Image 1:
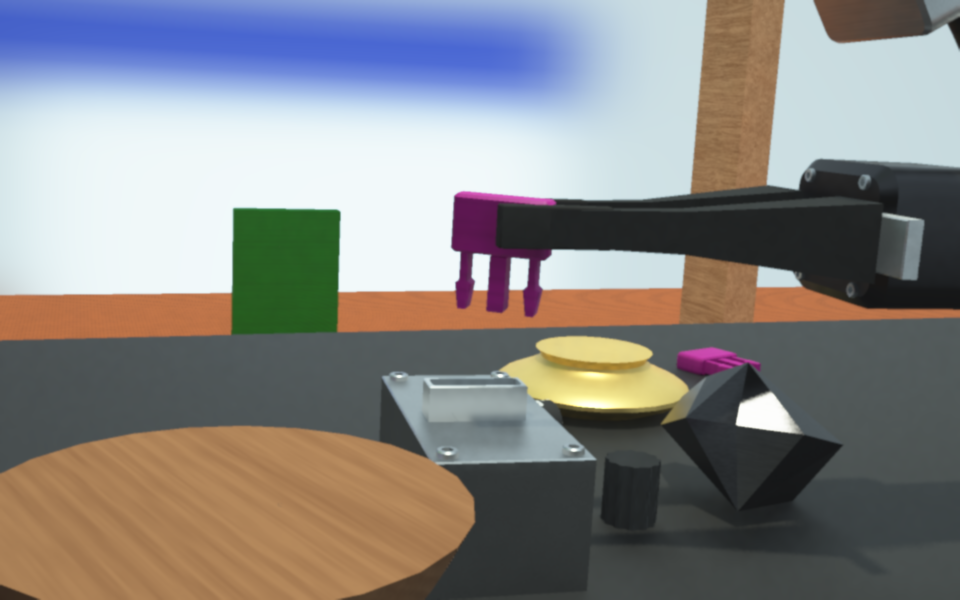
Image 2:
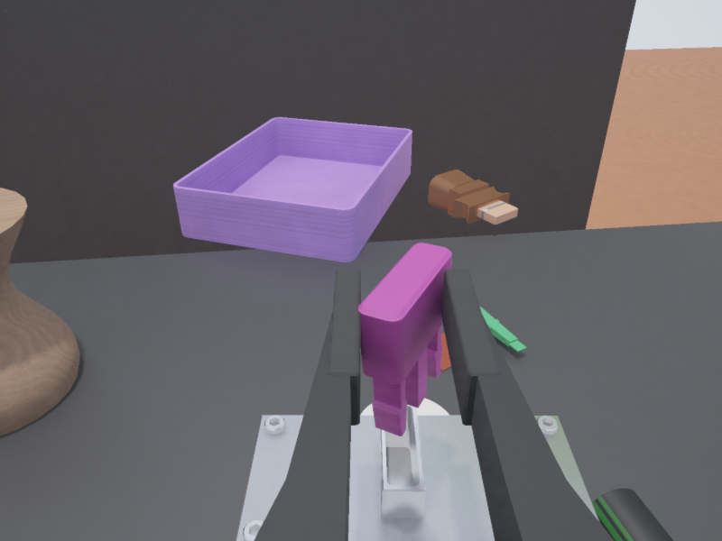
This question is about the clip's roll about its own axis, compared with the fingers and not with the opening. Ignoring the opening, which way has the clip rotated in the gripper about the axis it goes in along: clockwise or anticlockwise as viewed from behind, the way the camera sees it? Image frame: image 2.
clockwise
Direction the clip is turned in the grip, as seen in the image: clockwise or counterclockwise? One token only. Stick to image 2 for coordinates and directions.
clockwise
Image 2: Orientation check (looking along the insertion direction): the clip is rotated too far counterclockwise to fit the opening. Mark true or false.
False
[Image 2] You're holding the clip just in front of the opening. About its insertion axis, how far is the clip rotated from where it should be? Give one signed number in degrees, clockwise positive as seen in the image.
+28°
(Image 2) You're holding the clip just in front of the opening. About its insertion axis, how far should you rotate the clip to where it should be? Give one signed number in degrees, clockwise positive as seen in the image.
-28°
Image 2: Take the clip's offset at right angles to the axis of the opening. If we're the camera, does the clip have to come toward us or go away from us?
away from us
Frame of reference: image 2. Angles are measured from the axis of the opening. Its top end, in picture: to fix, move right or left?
right
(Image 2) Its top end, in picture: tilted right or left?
left
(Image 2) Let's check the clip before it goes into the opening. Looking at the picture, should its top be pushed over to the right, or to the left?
Right
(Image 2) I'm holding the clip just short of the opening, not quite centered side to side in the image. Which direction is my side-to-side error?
Rightward.
